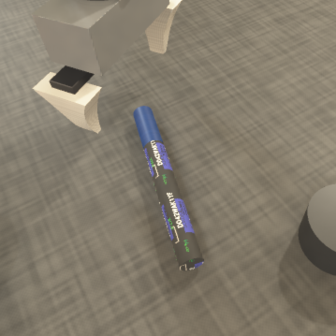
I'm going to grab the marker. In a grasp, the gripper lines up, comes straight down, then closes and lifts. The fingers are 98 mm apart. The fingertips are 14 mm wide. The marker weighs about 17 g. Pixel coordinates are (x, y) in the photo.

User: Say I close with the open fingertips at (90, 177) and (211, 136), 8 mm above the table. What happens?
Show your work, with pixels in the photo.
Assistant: Way in: clear.
The fingers overlap it by 8 mm from their tips.
Width at the pads: 16 mm
Once gripped, the pads press on it about 5° from head-on.
Weight: about 17 g
Center of mass: (163, 176), 21 mm horizontally from the middle of where it's gripped
The pads can hold that.
Answer: It's held firmly, and lifts cleanly.
